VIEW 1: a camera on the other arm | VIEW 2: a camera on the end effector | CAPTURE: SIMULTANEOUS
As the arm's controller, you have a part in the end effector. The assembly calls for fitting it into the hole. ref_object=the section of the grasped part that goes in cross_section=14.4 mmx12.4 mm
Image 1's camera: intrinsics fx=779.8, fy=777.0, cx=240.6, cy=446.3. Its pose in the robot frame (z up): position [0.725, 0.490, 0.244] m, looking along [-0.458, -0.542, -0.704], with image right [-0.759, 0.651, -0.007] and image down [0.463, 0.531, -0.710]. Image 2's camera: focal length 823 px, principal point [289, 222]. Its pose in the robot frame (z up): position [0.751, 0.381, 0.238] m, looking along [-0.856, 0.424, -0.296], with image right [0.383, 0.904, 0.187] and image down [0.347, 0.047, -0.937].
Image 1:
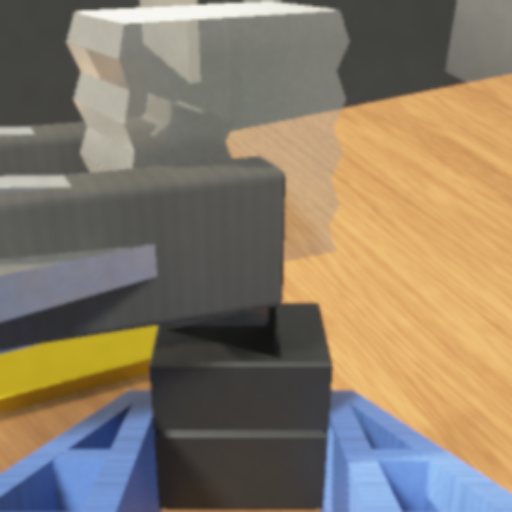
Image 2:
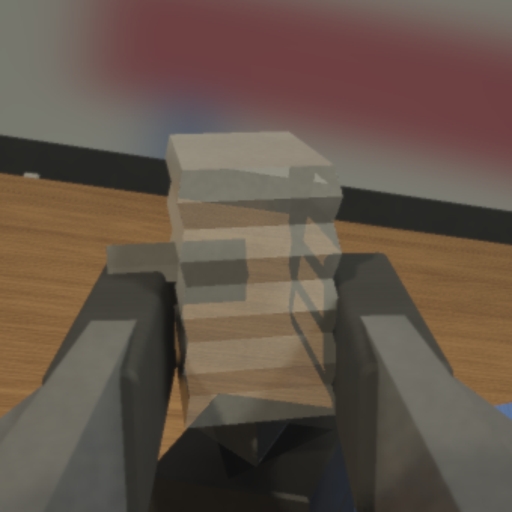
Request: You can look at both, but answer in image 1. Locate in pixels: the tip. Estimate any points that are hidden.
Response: [215, 313]
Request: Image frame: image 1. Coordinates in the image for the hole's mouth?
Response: [241, 330]
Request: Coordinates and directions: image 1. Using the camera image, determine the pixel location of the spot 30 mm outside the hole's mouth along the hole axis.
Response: [241, 91]
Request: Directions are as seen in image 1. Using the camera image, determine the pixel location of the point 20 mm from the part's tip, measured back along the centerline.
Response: [210, 159]
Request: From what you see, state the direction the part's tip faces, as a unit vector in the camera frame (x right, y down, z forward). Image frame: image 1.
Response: [0.01, 0.83, 0.55]
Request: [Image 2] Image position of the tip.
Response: [246, 433]
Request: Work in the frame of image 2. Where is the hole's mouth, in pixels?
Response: [257, 438]
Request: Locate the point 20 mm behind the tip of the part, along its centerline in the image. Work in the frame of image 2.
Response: [244, 280]
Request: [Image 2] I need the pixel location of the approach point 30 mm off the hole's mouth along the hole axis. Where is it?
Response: [252, 211]
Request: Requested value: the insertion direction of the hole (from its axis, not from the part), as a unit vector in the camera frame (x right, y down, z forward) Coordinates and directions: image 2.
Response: [0.01, 0.97, 0.23]
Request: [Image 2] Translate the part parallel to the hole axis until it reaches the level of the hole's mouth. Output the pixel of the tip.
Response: [247, 451]
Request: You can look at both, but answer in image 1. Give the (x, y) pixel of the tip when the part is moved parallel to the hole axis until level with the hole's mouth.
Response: [215, 329]
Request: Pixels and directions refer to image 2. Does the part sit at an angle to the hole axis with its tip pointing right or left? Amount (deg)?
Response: 1° left
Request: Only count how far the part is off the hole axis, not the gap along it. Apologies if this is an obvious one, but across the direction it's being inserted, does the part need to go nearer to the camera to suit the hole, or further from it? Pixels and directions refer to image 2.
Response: further
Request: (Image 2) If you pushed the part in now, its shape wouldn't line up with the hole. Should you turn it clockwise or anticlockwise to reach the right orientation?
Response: Turn it clockwise.
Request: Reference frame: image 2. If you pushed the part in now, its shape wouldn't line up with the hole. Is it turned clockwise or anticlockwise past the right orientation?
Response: It's turned anticlockwise past it.
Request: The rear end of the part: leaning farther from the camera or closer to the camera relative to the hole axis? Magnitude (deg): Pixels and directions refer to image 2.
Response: 1° closer
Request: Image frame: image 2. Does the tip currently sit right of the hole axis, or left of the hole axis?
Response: Left
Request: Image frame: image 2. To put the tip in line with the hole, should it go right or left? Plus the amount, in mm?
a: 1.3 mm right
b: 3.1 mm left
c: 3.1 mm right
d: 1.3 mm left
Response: a
